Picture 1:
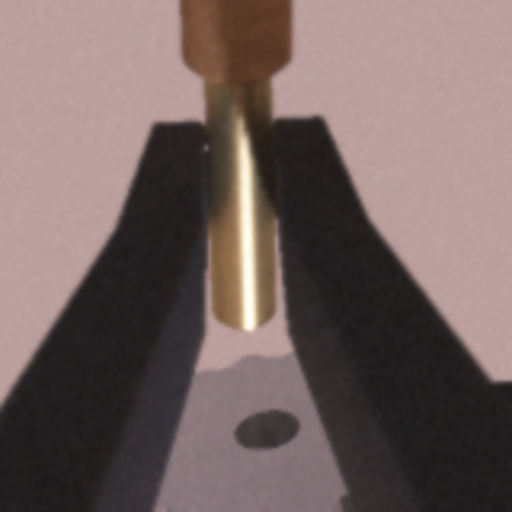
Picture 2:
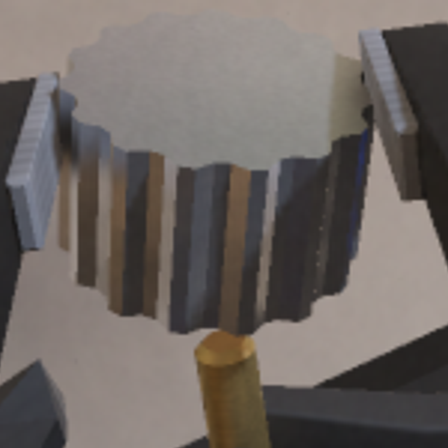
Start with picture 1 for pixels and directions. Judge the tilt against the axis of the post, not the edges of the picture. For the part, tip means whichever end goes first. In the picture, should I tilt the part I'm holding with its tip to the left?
No
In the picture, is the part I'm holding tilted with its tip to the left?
Yes
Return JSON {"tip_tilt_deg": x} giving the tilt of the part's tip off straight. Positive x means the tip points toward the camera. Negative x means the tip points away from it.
{"tip_tilt_deg": -13}
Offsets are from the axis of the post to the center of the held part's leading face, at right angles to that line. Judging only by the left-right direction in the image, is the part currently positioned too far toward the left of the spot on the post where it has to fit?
No
